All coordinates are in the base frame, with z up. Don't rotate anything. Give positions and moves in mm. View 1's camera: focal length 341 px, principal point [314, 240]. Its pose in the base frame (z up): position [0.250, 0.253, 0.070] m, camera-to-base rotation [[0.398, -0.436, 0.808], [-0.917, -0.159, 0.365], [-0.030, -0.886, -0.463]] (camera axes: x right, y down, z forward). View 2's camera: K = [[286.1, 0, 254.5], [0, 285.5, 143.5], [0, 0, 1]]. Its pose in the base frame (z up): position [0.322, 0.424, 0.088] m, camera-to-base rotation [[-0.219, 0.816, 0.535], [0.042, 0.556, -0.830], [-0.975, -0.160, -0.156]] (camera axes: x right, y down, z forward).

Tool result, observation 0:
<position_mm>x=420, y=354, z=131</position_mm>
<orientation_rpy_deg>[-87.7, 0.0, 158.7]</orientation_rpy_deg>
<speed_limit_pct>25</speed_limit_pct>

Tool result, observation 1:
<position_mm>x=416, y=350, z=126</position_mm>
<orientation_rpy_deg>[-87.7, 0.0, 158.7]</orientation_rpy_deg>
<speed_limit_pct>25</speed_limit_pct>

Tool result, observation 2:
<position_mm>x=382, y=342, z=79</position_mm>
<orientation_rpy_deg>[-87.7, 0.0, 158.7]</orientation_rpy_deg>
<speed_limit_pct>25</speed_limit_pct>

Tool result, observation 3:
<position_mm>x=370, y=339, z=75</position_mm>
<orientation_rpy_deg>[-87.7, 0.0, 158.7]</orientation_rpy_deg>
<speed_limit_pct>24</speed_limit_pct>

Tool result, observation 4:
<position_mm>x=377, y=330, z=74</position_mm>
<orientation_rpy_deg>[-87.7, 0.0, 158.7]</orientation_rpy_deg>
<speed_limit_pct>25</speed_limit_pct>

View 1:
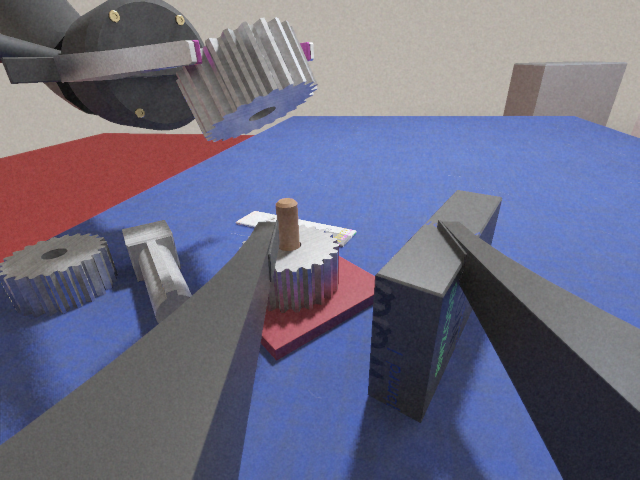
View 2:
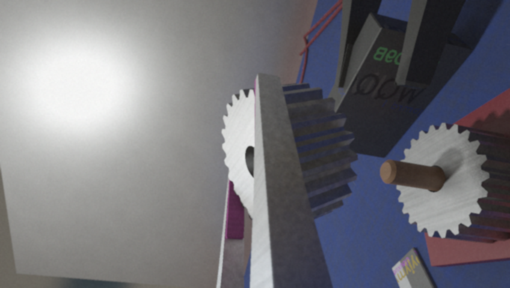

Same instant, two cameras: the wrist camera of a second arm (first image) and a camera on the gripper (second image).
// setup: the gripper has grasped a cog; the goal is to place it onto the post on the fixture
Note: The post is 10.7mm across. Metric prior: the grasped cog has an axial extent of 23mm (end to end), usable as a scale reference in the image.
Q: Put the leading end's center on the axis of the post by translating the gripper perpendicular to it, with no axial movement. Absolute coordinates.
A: x=384, y=326, z=74

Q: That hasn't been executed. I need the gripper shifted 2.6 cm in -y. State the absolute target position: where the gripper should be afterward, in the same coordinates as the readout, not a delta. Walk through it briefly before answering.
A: Now at x=377, y=330, z=74
Move by x=0, y=-26, z=0
x: 377 + 0 = 377
y: 330 - 26 = 304
z: 74 + 0 = 74
Answer: x=377, y=304, z=74

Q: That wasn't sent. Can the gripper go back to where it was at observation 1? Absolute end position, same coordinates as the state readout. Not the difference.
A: x=416, y=350, z=126
